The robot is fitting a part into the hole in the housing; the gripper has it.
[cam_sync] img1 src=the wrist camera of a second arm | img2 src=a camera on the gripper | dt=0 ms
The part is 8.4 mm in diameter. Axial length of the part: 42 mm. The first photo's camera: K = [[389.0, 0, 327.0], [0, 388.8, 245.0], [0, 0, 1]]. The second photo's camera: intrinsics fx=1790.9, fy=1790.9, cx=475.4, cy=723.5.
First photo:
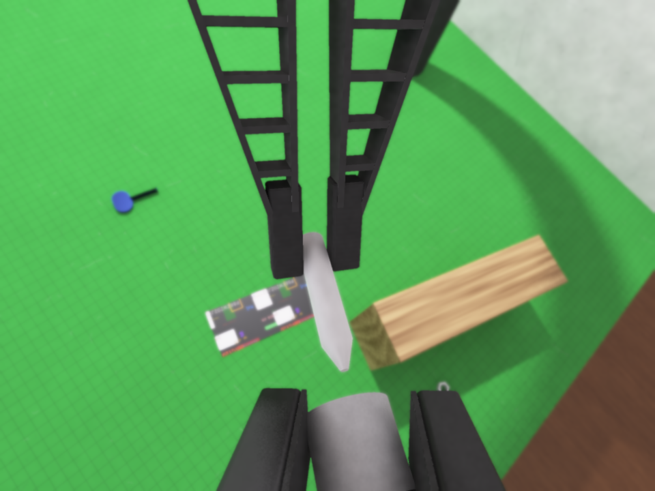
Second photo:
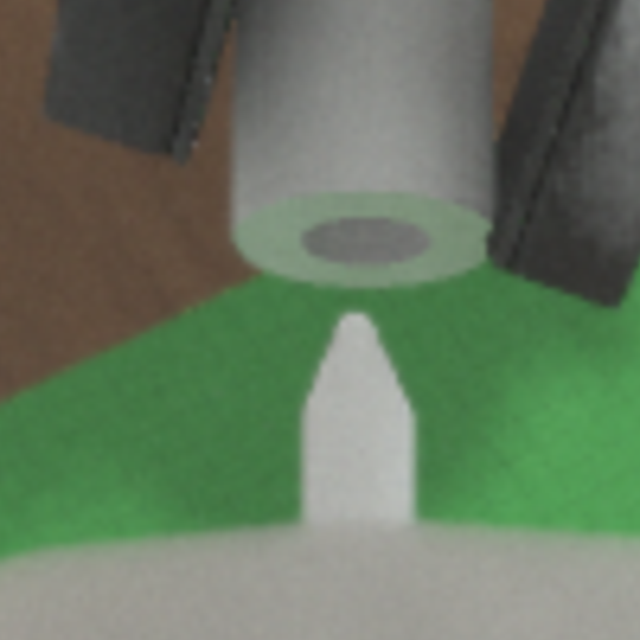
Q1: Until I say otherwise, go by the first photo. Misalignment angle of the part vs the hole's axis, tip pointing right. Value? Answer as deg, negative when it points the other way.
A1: 0.5
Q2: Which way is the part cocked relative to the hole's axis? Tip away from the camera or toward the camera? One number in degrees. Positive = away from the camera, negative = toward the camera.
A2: 0.1
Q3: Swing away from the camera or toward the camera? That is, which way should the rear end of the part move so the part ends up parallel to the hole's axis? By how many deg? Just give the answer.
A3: away, 0.1°
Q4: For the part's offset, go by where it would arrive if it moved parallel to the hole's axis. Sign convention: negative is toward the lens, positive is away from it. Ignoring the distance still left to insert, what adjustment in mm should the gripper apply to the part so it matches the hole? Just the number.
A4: 4.1
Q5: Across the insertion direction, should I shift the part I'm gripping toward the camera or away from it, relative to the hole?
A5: I should shift it away from the camera.
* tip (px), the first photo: [344, 370]
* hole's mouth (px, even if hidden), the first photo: [346, 408]
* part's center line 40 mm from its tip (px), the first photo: [311, 245]
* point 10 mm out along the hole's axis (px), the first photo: [336, 369]
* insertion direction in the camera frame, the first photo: [0.22, 0.78, -0.59]
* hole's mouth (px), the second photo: [366, 242]
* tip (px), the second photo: [354, 318]
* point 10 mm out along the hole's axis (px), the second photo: [367, 363]
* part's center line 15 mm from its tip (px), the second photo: [359, 508]
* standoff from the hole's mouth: 7.8 mm
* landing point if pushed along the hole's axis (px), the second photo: [353, 221]
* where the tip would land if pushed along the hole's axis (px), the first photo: [352, 402]
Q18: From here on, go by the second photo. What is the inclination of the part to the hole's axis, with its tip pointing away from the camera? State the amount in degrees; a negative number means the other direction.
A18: -0.1
